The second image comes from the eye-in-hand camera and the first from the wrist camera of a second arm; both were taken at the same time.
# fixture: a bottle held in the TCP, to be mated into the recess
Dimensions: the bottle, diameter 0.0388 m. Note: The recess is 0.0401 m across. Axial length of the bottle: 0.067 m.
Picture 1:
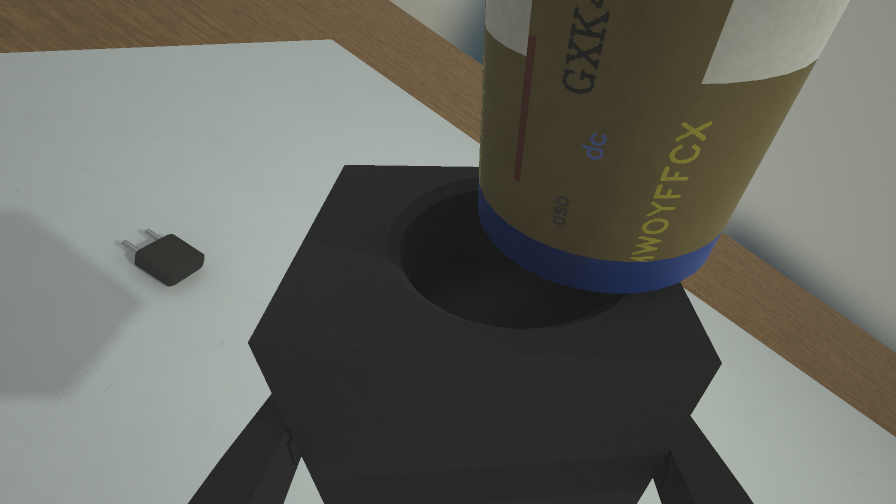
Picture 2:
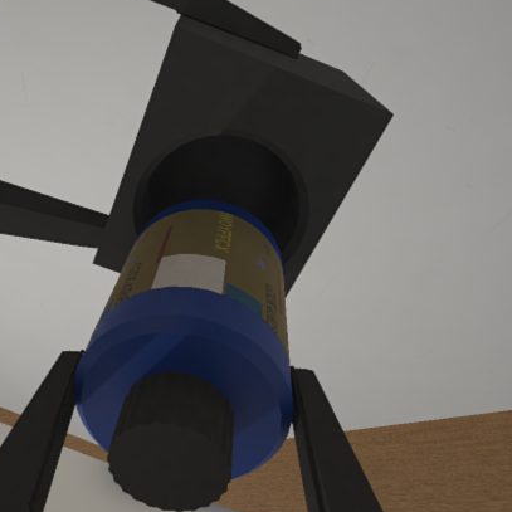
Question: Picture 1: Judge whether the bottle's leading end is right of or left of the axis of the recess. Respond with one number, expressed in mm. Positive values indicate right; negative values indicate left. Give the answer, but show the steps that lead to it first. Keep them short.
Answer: Leading end at [587, 217], recess at [510, 235]
Gap along the axis ≈ 3.0 mm
Pushed straight in, it lands at [584, 231]
Its miss has a component of 72.8 px right
Scale that way ≈ 5.7 px/mm
Offset = 72.8 / 5.7 = 12.8 mm
So: +12.8
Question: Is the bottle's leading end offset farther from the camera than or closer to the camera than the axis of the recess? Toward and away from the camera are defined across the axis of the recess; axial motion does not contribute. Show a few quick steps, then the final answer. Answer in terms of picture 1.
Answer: Picture 1: leading end at [587, 217], recess at [510, 235]
Picture 2: leading end at [205, 267], recess at [219, 216]
Let g be the gap along the axis, d the offset away from picture 1's camera, and s the offset to the right in picture 1
s ≈ 12.8 mm
In picture 1 it looks 4.3 mm out along the axis: 0.81 g + 0.59 d - 0.06 s = 4.3
In picture 2 it looks -4.0 mm across the axis (right is positive): 0.81 d - 0.59 s = -4.0
Solving: g = 3.1 mm, d = 4.4 mm
So: farther
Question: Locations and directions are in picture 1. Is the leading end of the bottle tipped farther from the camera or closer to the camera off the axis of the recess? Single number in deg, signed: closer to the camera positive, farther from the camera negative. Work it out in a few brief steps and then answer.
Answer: Leading end at [587, 217]
30 mm back along its center line: [635, 35]
If it were straight, that would be at [628, 30]
The difference has a component of 4.2 px closer to the camera
At about 1.8 px/mm, that's 4.2 / 1.8 = 2.3 mm
Its rear end leans asin(2.3 / 30) = 4° that way, so its leading end points farther from the camera
So: -4
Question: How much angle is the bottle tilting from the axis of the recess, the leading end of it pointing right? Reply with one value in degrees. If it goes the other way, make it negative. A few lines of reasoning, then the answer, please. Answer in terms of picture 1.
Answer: Leading end at [587, 217]
30 mm back along its center line: [635, 35]
If it were straight, that would be at [628, 30]
The difference has a component of 5.8 px right
At about 8.09 px/mm, that's 5.8 / 8.09 = 0.7 mm
Its rear end leans asin(0.7 / 30) = 1° that way, so its leading end points left
So: -1
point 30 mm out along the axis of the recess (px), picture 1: [526, 58]
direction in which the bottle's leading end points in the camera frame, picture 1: [0.02, 0.73, 0.69]
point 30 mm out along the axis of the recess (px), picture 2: [221, 275]
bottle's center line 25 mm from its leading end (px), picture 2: [195, 319]
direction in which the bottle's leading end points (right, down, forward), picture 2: [0.17, -0.48, 0.86]
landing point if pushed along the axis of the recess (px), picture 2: [205, 261]
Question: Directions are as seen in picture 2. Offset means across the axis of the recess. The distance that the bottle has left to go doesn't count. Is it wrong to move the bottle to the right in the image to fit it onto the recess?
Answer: No
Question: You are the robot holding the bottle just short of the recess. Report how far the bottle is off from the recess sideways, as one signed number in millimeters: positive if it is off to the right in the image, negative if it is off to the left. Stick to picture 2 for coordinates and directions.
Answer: -3.6 mm
